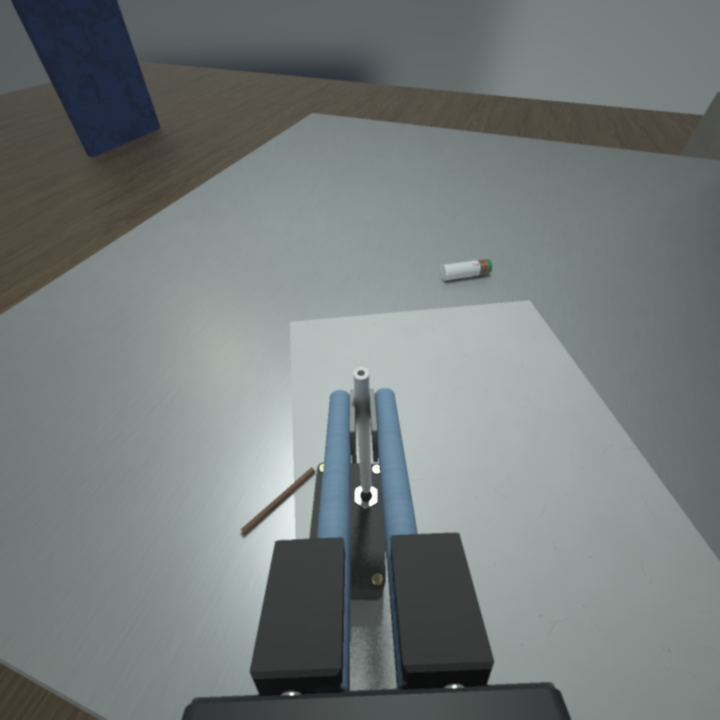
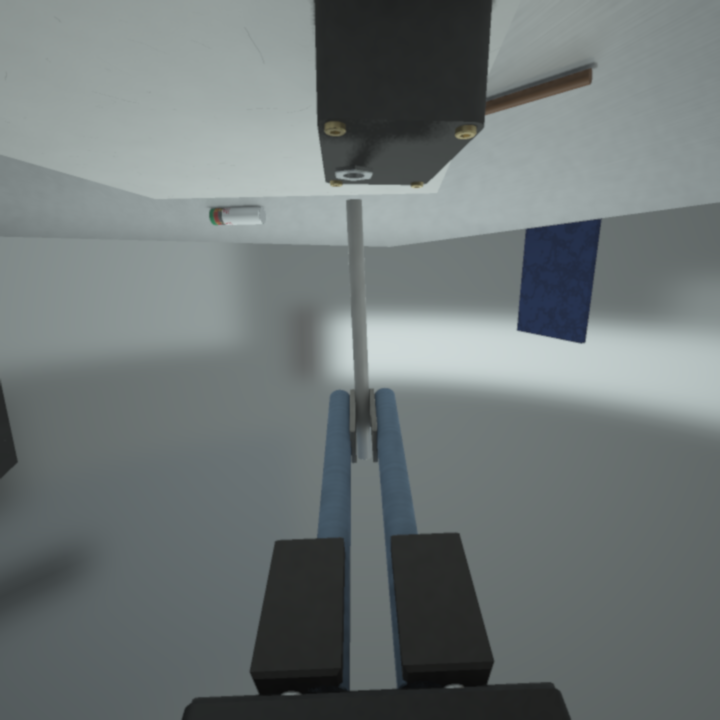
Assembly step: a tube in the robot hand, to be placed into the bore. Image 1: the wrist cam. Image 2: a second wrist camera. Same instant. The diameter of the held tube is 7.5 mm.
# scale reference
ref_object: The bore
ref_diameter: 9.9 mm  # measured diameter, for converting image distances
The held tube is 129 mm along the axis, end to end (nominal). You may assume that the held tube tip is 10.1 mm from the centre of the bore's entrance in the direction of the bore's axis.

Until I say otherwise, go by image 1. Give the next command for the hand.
Swing the tube's rear end 2° right, pivoting on its leading end. Shift the tube 1.6 mm toward the camera. Then guide it straight in.
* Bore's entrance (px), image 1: (366, 495)
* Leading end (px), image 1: (366, 487)
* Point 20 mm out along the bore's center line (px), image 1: (366, 484)
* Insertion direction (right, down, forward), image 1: [-0.01, 0.69, 0.73]
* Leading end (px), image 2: (353, 200)
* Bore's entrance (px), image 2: (353, 175)
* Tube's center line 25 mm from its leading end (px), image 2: (356, 256)
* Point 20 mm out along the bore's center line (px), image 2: (354, 222)
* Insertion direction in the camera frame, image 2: [0.00, -0.98, -0.21]
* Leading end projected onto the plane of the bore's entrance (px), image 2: (353, 176)
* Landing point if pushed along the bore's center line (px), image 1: (366, 493)
